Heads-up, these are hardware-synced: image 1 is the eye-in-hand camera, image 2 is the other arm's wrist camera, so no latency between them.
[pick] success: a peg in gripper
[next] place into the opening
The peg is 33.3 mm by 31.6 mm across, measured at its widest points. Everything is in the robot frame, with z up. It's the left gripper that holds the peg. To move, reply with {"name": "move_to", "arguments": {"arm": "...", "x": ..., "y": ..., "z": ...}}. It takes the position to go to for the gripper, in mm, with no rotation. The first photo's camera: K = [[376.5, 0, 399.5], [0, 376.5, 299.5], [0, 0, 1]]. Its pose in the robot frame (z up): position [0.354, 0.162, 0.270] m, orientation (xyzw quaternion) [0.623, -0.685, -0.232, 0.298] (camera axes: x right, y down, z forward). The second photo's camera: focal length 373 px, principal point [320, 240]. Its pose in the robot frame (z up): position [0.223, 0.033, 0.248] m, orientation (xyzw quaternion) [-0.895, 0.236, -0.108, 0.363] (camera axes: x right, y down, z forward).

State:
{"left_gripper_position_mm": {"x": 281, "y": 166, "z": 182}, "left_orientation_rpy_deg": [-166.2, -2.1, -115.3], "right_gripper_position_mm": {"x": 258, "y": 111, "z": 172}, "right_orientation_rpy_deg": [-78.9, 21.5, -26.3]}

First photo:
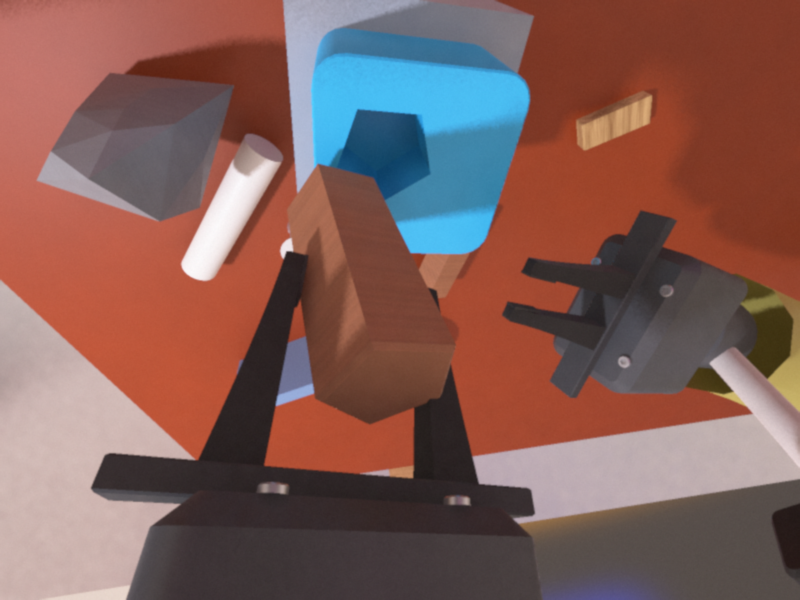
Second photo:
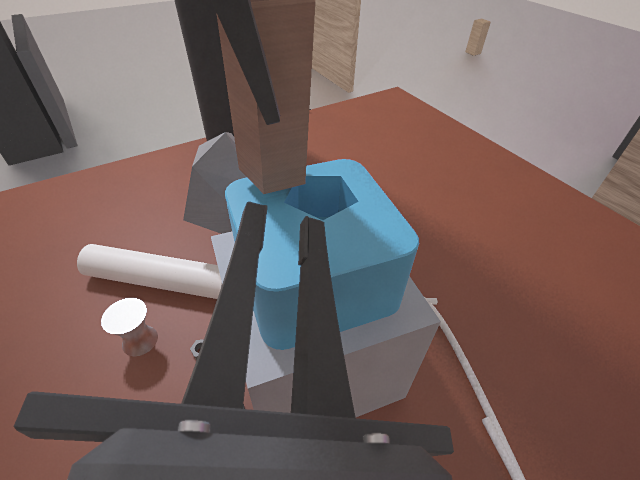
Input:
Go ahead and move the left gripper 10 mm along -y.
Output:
{"name": "move_to", "arguments": {"arm": "left", "x": 281, "y": 156, "z": 182}}

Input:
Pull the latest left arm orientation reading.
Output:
[-166.2, -2.1, -115.3]
